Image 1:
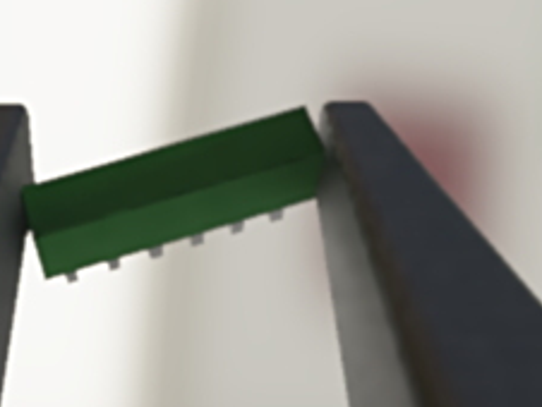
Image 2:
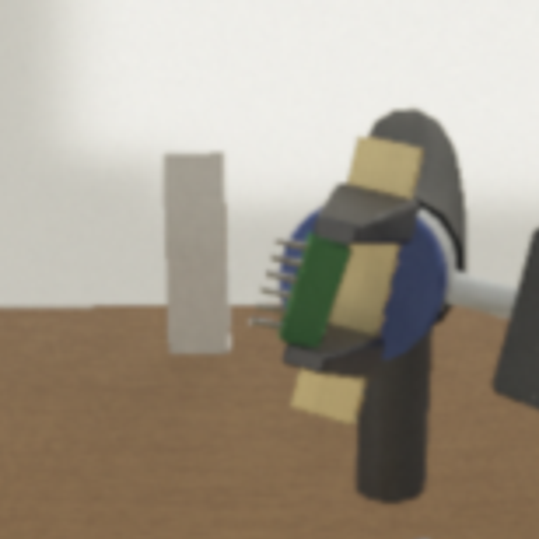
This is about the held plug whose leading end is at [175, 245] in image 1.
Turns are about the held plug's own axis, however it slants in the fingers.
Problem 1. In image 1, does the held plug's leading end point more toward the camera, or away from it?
Away
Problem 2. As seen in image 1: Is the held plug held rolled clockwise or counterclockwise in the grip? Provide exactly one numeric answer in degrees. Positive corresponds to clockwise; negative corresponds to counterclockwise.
-18
